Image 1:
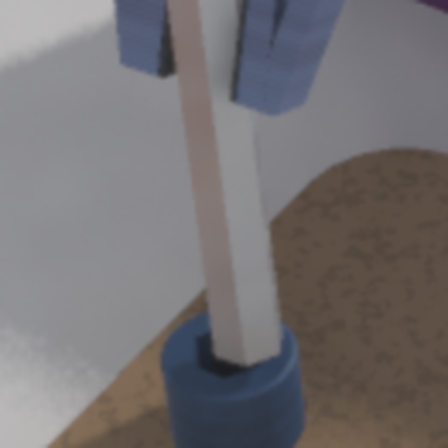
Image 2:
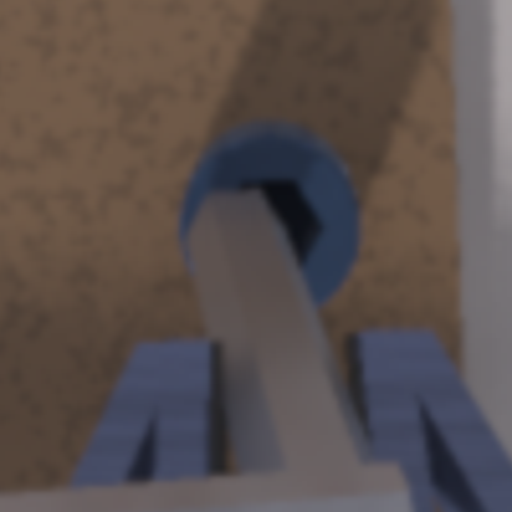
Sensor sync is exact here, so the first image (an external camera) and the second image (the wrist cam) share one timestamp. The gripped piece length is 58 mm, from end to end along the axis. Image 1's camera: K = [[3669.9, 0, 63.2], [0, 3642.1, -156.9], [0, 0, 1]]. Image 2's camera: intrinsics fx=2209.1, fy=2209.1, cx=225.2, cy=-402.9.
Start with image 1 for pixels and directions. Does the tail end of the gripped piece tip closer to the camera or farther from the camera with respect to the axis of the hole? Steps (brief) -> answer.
If it were straight, the gripped piece would be seen about 48° from end-on
It's seen about 56° from end-on
Its tail end leans 56 - 48 = 8° farther from the camera, so its leading end points closer to the camera
Answer: Farther
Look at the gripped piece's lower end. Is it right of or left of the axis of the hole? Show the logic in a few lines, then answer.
Leading end at [249, 348], hole at [228, 351]
Gap along the axis ≈ 1.5 mm
Pushed straight in, it lands at [250, 359]
Its miss has a component of 21.1 px right
Scale that way ≈ 10.35 px/mm
Offset = 21.1 / 10.35 = 2.0 mm
Answer: Right
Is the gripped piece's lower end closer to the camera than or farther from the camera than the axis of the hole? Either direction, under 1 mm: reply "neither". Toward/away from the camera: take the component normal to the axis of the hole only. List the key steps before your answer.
Leading end at [249, 348], hole at [228, 351]
Gap along the axis ≈ 1.5 mm
Pushed straight in, it lands at [250, 359]
Its miss has a component of 11.4 px closer to the camera
Scale that way ≈ 7.01 px/mm
Offset = 11.4 / 7.01 = 1.6 mm
Answer: Closer
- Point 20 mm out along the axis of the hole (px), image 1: [206, 194]
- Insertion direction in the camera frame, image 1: [0.13, 0.82, 0.56]
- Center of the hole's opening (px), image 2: [270, 228]
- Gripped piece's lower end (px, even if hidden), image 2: [234, 233]
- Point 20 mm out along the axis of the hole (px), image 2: [272, 279]
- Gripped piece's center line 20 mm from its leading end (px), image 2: [262, 321]
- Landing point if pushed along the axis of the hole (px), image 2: [234, 229]
